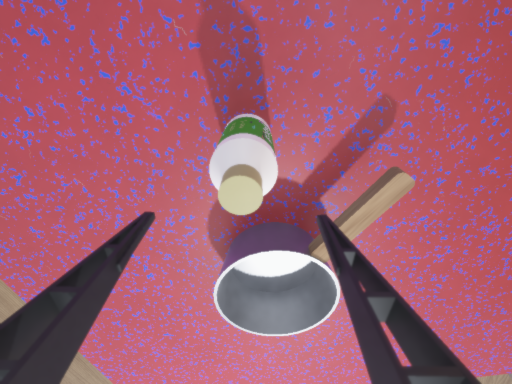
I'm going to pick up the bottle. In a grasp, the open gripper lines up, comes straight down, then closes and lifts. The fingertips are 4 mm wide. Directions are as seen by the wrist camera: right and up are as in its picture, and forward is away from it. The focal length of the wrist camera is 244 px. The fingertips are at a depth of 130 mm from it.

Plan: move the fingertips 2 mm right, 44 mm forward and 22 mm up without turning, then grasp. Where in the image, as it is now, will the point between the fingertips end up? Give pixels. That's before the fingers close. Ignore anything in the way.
(243, 179)

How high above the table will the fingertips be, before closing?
100 mm

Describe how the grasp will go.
It's held firmly, and lifts cleanly.
